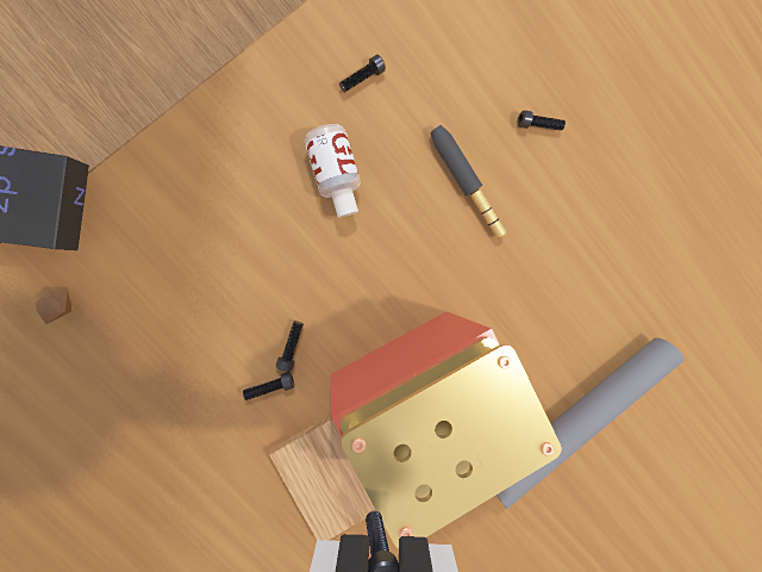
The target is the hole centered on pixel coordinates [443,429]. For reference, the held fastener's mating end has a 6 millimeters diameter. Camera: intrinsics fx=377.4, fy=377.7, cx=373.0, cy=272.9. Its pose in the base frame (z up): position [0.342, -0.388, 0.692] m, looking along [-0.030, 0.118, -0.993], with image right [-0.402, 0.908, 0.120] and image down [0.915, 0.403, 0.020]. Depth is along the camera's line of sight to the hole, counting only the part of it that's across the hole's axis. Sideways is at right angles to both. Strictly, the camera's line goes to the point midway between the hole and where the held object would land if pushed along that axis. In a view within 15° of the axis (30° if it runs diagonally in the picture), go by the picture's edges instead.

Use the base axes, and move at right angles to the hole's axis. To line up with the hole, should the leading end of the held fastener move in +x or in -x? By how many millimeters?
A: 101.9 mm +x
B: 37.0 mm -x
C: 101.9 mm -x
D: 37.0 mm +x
B
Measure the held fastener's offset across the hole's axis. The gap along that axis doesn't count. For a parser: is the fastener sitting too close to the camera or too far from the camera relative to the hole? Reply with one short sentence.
It is too far from the camera.
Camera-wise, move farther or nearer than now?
Nearer
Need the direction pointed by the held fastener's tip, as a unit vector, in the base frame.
[0.00, 0.00, -1.00]
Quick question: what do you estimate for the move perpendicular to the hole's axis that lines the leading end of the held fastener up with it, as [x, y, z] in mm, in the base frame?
[-37.0, 11.7, 0.0]
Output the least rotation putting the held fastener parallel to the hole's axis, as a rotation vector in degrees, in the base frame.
[0, 0, 0]
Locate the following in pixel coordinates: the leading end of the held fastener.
[373, 518]
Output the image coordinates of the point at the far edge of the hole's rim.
[446, 437]
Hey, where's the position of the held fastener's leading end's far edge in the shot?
[376, 525]
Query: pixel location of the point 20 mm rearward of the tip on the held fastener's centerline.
[381, 563]
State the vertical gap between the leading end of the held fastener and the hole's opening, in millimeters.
2.3 mm
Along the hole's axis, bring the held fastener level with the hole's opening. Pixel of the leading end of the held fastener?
[373, 514]
